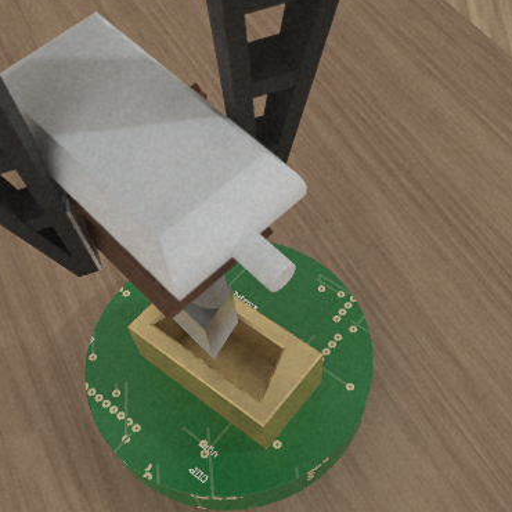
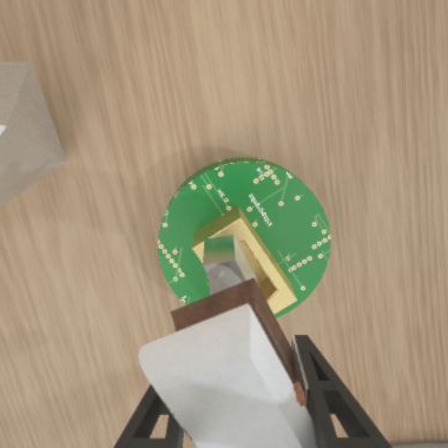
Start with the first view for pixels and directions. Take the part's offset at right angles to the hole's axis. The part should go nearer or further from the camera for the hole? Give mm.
Nearer, 8 mm.

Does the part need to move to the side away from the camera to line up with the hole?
No

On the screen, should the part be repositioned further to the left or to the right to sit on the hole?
It should be repositioned further to the right.

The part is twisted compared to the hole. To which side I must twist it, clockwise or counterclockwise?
Counterclockwise

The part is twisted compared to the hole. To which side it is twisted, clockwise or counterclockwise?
Clockwise

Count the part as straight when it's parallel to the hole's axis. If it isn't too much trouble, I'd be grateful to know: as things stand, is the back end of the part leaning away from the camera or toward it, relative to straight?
Toward

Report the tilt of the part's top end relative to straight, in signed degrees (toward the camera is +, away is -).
+6°

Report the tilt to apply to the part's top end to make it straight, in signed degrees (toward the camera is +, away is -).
-6°
